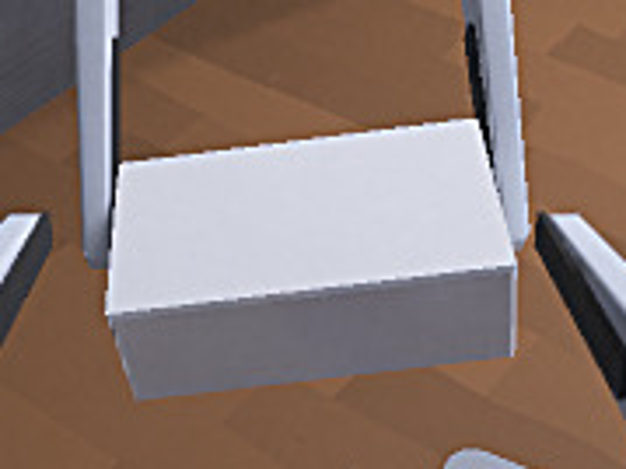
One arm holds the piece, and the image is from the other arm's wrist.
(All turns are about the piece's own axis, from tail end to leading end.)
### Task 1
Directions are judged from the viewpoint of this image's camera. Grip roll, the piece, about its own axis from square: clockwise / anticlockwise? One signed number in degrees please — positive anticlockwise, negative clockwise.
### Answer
+6
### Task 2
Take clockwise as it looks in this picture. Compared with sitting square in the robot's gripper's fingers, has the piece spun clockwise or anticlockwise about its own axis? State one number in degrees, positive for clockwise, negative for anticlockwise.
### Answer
-6
